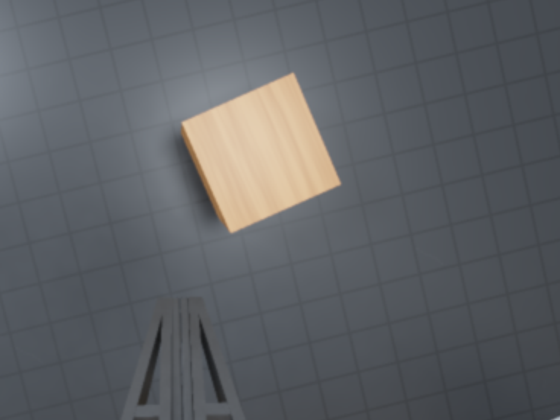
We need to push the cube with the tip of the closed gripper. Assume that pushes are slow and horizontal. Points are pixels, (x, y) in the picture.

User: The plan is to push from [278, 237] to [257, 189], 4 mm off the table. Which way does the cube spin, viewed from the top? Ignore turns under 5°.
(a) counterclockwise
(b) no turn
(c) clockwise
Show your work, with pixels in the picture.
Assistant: In the picture, it goes mostly up.
The center of mass is at [251, 155]. Projected to the push's height, it's at [244, 156].
The push's line passes through the center of mass.
Pushing up, through the center of mass, slides it with almost no turn.
Answer: b
